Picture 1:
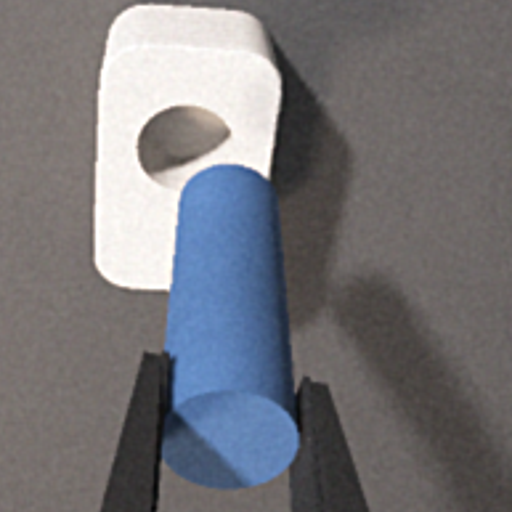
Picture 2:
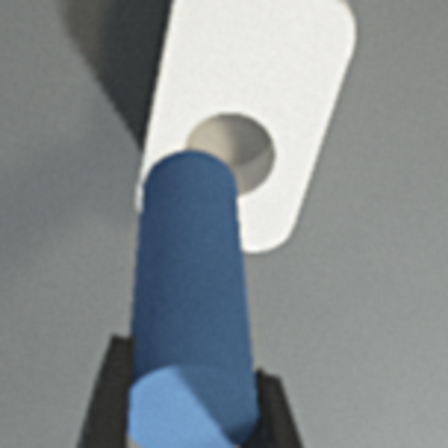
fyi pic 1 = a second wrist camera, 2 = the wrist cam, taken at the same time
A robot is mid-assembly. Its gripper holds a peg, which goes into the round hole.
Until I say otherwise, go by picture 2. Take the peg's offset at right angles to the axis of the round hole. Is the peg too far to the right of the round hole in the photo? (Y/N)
N
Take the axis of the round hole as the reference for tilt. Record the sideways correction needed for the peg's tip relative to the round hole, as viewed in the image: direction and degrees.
Right, 2.9°
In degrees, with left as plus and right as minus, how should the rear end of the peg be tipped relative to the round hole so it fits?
+2.9°
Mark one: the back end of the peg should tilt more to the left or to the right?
left
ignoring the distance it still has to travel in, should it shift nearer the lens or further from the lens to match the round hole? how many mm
further from the lens, 2.2 mm
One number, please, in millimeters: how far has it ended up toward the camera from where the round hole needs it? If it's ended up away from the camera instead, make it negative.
+2.2 mm
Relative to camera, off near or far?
Near
